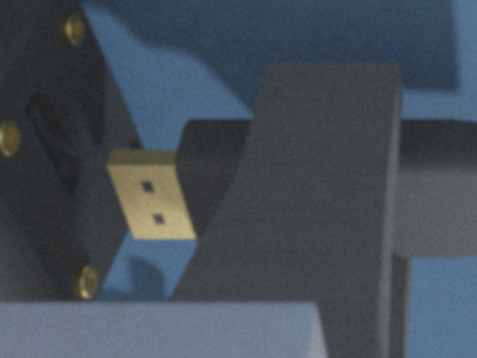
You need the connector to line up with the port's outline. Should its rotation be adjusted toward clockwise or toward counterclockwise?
It should be adjusted toward clockwise.

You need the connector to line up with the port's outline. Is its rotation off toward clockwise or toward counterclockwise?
It's off toward counterclockwise.

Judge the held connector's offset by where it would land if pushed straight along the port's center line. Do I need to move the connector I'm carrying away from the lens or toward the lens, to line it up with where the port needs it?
I need to move it toward the lens.

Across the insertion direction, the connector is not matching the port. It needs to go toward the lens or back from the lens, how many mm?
Toward the lens, 7.1 mm.

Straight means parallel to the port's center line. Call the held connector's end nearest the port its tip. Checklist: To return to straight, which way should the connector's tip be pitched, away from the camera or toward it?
The tip should be pitched 9° away from the camera.

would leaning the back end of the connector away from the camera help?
no

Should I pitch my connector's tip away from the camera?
Yes.

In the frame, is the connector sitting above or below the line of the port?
Below

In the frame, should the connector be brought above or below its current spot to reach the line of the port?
Above
